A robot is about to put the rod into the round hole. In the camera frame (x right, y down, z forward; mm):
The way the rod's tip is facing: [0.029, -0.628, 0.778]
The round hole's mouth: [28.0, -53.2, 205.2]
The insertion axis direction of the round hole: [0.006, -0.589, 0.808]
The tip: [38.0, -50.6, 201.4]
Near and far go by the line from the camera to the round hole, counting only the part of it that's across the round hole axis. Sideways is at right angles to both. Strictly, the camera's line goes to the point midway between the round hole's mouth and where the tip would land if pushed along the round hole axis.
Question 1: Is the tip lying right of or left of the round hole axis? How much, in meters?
0.0093 m right
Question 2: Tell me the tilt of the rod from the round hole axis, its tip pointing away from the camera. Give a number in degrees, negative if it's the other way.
-2
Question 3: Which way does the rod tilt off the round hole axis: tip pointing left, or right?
right
